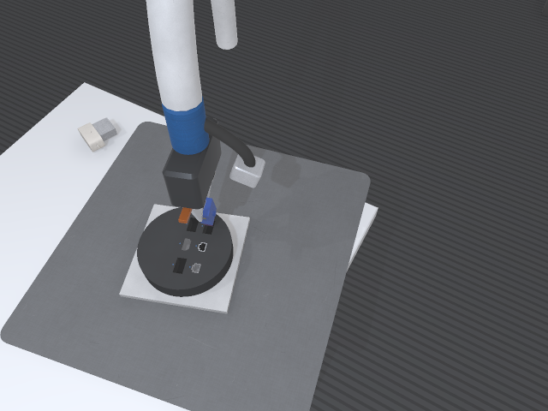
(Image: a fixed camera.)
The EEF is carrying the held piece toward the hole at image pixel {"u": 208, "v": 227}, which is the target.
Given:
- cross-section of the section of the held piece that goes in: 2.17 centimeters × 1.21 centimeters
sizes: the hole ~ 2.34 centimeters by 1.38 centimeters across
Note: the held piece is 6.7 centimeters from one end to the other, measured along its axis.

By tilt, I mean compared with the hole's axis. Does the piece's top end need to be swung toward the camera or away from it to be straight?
The top end needs to be swung away from the camera.
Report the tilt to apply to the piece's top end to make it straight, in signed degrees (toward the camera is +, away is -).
-17.7°
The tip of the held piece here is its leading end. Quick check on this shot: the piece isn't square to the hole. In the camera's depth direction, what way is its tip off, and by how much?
Away from the camera, 17.7°
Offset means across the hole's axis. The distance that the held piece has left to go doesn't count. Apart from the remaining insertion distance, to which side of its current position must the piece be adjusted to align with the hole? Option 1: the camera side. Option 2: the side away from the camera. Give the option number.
1
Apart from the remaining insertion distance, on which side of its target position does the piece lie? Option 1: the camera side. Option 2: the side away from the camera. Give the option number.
2
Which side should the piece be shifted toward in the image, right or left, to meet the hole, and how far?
Left, 5.1 mm
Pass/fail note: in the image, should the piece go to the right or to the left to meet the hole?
To the left
